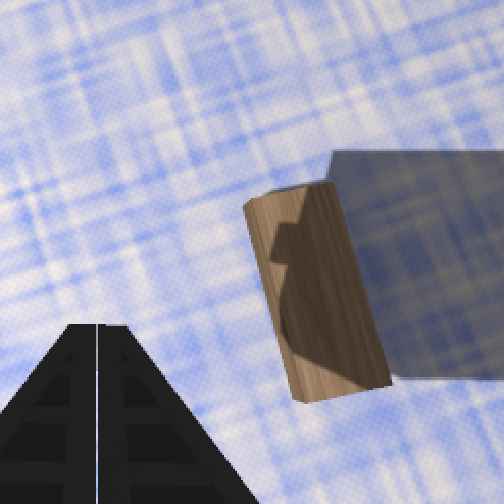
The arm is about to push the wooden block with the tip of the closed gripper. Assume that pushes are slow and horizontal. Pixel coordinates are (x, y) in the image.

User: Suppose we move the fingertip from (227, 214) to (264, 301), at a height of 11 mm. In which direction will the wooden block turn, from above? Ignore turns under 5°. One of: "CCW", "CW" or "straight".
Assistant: straight
